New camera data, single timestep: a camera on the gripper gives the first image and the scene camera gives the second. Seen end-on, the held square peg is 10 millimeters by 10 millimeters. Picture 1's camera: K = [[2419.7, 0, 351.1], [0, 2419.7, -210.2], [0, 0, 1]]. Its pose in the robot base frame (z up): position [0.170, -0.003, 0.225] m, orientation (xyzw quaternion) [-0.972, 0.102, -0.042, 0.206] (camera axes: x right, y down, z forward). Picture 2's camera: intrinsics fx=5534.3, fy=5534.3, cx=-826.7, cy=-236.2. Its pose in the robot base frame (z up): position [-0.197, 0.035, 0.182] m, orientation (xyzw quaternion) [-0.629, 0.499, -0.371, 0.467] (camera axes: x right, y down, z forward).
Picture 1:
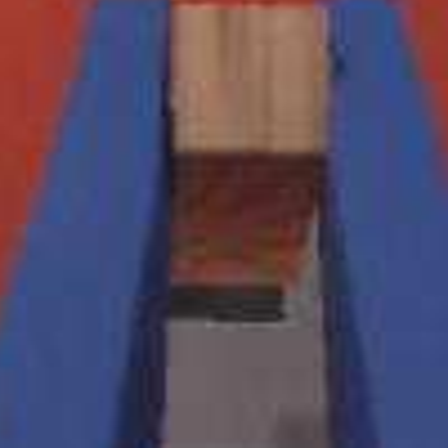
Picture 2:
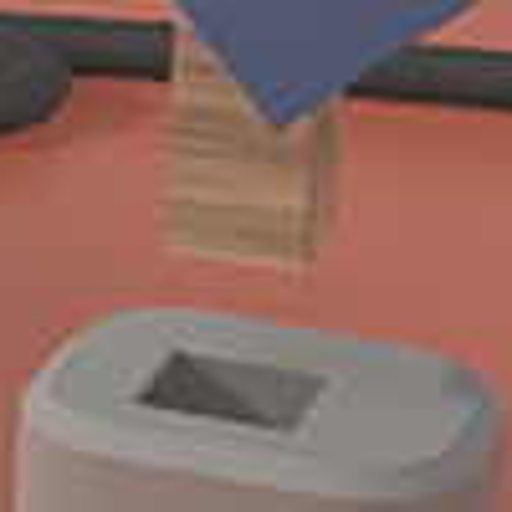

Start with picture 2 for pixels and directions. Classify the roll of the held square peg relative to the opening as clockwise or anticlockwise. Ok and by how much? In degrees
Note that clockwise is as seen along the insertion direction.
anticlockwise, 2 degrees
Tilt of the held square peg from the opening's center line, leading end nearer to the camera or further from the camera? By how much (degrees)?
nearer, 2 degrees
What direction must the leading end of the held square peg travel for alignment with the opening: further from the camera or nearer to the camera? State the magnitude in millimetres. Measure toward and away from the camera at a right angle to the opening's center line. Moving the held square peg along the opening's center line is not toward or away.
nearer, 1.2 mm
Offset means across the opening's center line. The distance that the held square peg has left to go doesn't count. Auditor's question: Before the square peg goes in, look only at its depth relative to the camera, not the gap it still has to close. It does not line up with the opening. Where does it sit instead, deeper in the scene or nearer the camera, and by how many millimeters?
Deeper in the scene, 1.2 mm
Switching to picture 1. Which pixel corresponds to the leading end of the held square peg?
[233, 222]
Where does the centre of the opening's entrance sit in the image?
[218, 252]
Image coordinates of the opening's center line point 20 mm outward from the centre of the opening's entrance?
[215, 190]
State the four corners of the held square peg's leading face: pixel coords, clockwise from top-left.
[170, 160], [295, 161], [296, 284], [169, 284]
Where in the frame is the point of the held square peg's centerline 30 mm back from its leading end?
[248, 107]
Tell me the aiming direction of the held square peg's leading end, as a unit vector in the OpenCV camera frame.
[-0.08, 0.42, 0.90]
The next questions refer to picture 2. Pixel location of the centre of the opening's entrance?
[233, 387]
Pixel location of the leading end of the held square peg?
[249, 240]
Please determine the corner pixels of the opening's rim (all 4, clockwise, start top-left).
[178, 345], [332, 372], [290, 430], [133, 401]
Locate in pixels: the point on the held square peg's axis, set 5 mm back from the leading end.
[253, 173]
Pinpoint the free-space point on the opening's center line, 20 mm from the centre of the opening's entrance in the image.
[249, 125]
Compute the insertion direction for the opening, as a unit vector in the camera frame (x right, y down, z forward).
[0.00, 0.96, 0.29]
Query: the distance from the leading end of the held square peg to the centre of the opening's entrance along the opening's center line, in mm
10.9 mm
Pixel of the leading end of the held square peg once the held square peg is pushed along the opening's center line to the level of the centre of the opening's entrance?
[240, 381]
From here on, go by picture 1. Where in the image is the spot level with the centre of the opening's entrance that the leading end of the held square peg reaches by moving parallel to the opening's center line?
[233, 254]
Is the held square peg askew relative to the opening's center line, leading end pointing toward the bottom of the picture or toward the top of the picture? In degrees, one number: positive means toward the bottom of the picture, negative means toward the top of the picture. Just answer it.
1
